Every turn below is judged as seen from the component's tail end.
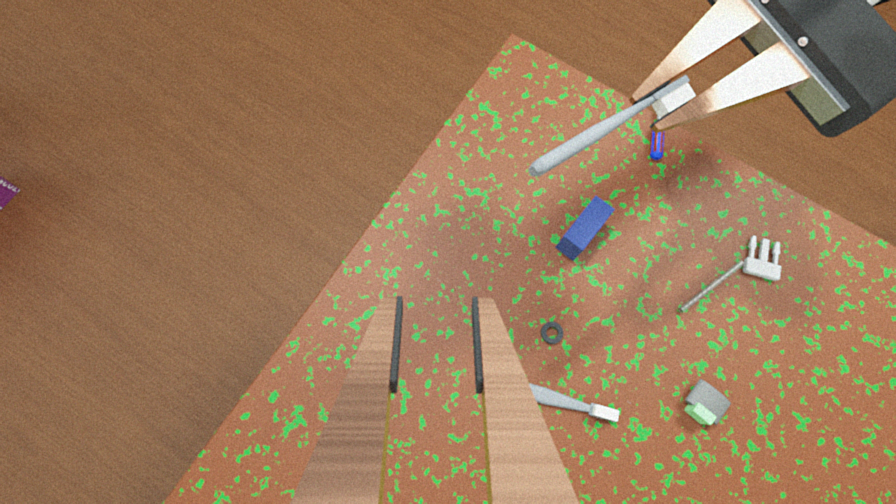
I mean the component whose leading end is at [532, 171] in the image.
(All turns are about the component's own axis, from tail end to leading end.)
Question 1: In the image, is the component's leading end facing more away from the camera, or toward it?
toward
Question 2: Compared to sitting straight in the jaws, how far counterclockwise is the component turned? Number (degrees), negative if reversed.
9
